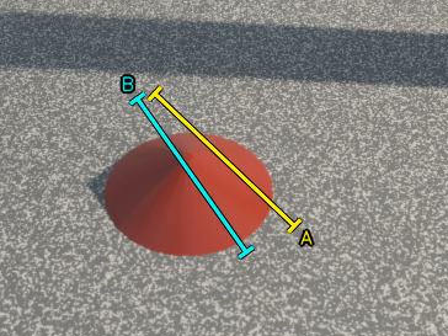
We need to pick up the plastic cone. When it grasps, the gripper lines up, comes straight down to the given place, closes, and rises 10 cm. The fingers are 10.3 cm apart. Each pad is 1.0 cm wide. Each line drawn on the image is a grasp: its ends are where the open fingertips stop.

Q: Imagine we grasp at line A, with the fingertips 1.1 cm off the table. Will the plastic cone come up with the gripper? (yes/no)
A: no
